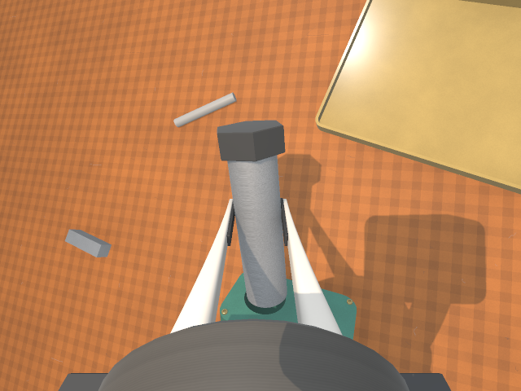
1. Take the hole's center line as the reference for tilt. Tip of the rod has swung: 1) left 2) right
2

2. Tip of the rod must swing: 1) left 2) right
1

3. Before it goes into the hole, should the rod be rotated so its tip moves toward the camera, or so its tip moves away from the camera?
It should be rotated so its tip moves away from the camera.

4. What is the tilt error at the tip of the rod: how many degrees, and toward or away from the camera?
5° toward the camera

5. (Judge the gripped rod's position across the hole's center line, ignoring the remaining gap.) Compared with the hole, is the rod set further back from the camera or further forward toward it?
Further forward

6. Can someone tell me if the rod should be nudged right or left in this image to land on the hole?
It should be nudged left.
